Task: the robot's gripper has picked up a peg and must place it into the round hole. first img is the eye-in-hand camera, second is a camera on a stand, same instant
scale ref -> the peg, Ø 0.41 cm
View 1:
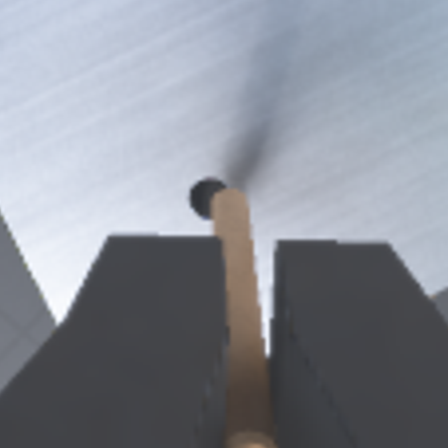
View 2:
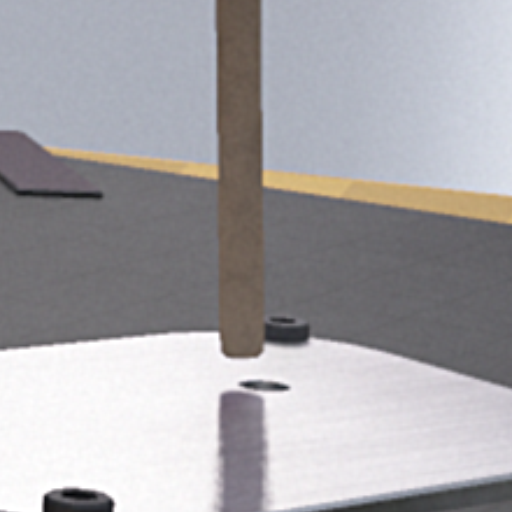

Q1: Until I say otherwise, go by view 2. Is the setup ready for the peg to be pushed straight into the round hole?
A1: Not yet. Swing the peg's back end 5° right and 8° closer to the camera, pivoting on its leading end. Move the peg 2.2 mm right and 0.5 mm farther from the camera. Then slide it straight in.
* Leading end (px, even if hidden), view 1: [229, 204]
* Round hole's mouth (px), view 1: [209, 199]
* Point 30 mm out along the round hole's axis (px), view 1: [195, 253]
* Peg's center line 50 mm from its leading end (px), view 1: [246, 419]
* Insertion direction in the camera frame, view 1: [0.02, -0.12, 0.99]
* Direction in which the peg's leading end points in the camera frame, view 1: [-0.03, -0.27, 0.96]
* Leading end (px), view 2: [242, 358]
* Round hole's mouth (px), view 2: [264, 385]
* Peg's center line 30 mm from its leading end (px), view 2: [238, 22]
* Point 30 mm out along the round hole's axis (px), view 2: [293, 54]
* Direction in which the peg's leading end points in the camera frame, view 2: [0.01, 1.00, 0.10]
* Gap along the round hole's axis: 2.5 mm
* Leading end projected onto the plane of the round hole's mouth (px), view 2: [239, 385]
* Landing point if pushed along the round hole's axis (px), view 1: [230, 200]
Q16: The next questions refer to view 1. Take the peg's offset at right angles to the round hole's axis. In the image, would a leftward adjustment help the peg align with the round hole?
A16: Yes
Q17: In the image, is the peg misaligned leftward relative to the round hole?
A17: No
